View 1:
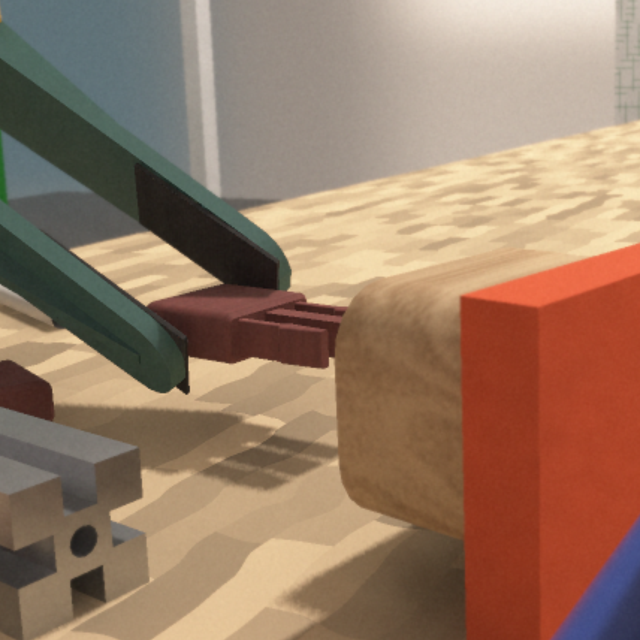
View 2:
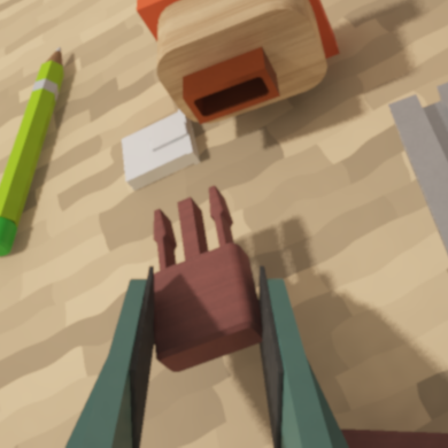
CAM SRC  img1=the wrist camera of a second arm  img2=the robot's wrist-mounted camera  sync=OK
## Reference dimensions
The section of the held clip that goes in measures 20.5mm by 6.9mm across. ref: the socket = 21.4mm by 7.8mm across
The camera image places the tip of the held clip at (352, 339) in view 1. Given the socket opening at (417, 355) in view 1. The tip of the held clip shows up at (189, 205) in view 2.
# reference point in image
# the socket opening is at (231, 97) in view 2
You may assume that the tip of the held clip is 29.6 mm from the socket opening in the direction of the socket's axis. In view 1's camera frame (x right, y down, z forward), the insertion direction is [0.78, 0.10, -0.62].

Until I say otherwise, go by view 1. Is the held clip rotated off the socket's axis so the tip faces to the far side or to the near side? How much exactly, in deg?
6° to the far side
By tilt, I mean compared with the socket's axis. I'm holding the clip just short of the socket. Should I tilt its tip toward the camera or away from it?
Toward the camera.
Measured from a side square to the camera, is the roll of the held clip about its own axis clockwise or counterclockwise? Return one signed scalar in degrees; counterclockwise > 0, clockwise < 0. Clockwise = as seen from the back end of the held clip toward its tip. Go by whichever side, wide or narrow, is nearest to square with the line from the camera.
-18
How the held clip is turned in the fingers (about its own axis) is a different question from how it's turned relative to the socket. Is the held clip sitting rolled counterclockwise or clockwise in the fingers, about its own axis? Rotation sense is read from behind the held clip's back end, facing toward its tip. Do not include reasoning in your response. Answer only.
Counterclockwise
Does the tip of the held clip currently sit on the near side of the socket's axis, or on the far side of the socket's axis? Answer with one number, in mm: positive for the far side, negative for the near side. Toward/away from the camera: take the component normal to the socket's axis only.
17
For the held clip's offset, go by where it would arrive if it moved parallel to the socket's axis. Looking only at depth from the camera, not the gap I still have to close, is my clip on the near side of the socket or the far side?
It's on the far side.
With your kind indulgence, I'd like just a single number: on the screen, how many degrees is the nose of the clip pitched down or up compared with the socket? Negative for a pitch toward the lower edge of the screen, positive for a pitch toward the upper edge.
+2°
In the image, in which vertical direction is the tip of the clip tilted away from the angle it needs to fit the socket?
Up
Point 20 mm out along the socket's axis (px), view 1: (325, 337)
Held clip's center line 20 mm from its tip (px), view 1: (270, 327)
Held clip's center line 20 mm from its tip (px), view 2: (198, 266)
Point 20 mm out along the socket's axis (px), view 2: (235, 148)
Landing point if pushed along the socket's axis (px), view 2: (188, 127)
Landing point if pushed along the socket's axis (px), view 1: (480, 364)
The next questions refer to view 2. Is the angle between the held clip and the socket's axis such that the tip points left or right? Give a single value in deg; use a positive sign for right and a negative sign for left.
-6
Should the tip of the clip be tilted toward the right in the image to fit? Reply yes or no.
yes
